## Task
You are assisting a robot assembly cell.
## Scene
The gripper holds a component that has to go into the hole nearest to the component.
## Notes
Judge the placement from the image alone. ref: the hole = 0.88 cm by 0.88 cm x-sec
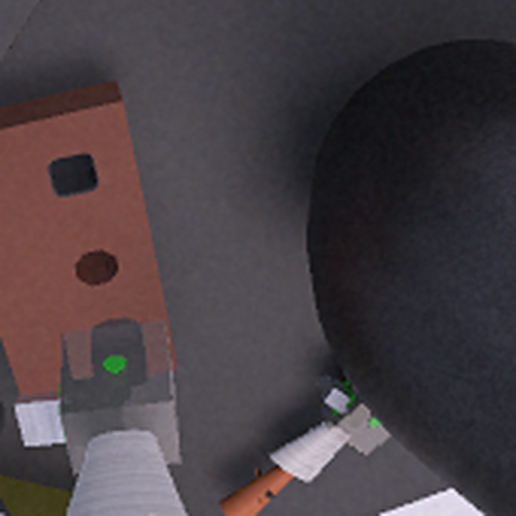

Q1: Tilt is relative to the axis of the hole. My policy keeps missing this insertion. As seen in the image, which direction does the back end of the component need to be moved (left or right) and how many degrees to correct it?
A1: Right, 6.0 degrees

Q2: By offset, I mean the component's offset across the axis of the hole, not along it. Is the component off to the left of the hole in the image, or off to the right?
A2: It's off to the right.

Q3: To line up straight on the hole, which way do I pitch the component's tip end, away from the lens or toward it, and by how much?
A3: Toward the lens, 5.2°

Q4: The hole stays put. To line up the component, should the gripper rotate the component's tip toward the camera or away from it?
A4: Rotate the tip 5.2° toward the camera.

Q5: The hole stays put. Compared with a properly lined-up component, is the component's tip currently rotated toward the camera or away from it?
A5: The tip is rotated 5.2° away from the camera.
